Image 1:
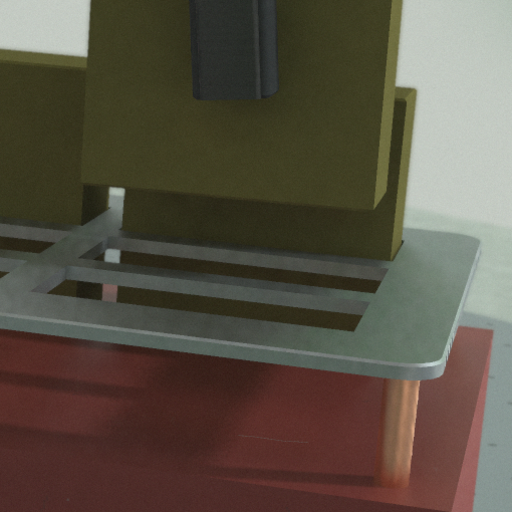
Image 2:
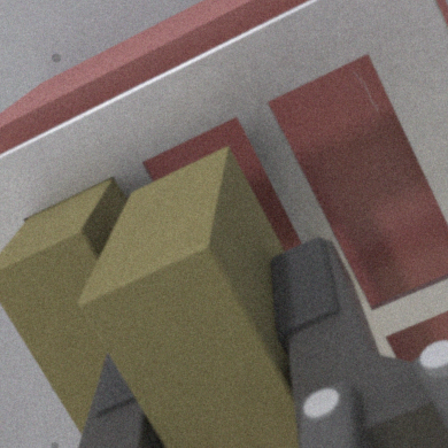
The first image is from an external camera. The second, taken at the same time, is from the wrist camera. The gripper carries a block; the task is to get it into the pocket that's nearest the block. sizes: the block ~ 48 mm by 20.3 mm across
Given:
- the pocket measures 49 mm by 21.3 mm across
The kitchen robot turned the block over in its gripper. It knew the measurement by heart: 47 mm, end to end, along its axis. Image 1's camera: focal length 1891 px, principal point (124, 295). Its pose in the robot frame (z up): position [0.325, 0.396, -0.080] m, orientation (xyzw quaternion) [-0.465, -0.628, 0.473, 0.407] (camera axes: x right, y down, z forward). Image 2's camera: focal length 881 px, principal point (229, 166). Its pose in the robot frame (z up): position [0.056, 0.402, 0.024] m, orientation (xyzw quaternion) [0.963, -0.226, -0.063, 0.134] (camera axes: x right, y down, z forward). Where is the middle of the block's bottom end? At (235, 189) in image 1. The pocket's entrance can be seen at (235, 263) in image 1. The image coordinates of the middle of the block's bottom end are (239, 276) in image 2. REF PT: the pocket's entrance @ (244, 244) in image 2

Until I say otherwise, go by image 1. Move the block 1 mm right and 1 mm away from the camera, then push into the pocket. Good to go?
Not yet. That move goes the wrong way. Move the block 1 mm right and 1 mm towards the camera. Then slide it straight in.
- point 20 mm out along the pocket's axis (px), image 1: (245, 144)
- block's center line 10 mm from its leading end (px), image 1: (239, 129)
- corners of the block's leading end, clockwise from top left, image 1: (83, 184), (111, 168), (383, 194), (370, 212)
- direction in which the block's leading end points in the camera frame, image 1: [-0.06, 0.97, 0.22]
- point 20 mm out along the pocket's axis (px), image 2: (239, 285)
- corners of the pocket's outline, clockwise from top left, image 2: (141, 162), (236, 116), (343, 323), (251, 361)
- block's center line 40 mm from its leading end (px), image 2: (226, 389)
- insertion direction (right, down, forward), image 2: [0.06, -0.29, 0.96]
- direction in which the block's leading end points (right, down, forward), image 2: [0.06, -0.30, 0.95]
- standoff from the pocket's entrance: 12 mm
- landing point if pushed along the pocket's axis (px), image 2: (242, 251)
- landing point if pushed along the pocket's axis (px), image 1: (229, 261)
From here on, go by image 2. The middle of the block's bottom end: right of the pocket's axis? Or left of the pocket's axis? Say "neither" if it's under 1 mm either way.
neither
